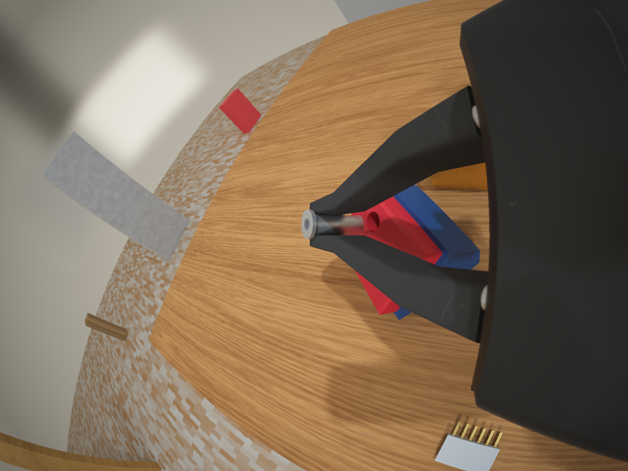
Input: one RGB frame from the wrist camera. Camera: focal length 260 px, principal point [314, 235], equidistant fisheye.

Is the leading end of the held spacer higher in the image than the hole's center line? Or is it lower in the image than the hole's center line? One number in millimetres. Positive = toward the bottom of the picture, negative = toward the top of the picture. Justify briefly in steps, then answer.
Leading end at [358, 225], hole at [372, 221]
Gap along the axis ≈ 6.5 mm
Pushed straight in, it lands at [367, 225]
Its miss has a component of 4.0 px toward the bottom of the picture
Scale that way ≈ 1.75 px/mm
Offset = 4.0 / 1.75 = 2.3 mm
Final answer: 2.3
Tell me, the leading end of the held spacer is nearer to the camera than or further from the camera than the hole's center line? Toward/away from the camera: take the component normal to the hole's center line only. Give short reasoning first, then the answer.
Leading end at [358, 225], hole at [372, 221]
Gap along the axis ≈ 6.5 mm
Pushed straight in, it lands at [367, 225]
Its miss has a component of 5.3 px further from the camera
Scale that way ≈ 1.06 px/mm
Offset = 5.3 / 1.06 = 5.0 mm
Final answer: Further
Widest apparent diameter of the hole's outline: 21 px
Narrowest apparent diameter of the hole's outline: 13 px
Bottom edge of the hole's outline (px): [372, 232]
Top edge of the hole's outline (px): [373, 211]
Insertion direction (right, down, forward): [0.90, 0.00, 0.43]
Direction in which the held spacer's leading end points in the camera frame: [0.91, 0.00, 0.42]
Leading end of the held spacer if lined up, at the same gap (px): [363, 221]
